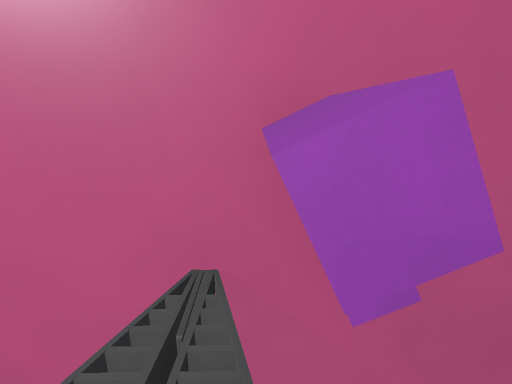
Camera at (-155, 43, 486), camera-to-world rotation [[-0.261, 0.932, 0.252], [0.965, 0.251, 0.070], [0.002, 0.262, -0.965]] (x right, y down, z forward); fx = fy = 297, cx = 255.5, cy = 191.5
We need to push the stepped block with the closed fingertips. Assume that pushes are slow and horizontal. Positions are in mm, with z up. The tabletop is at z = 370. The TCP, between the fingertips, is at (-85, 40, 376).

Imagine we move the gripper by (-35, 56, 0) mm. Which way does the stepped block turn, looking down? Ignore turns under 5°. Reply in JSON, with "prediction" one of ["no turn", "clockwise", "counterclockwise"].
{"prediction": "counterclockwise"}

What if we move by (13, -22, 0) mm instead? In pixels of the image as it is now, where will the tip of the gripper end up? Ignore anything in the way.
(147, 292)
